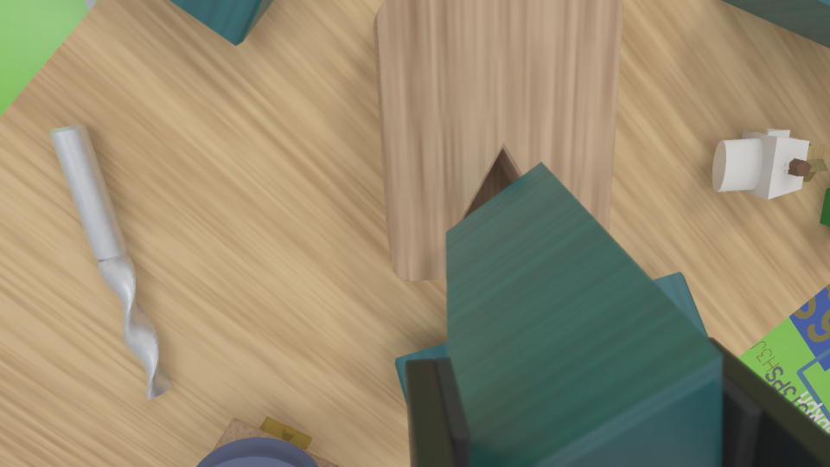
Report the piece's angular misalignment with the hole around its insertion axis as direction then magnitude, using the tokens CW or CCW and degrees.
CW 24.0

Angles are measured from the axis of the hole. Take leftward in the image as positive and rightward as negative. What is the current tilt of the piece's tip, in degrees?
-8.4°

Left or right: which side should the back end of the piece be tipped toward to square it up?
Right

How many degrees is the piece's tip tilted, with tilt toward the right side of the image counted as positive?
8.4°
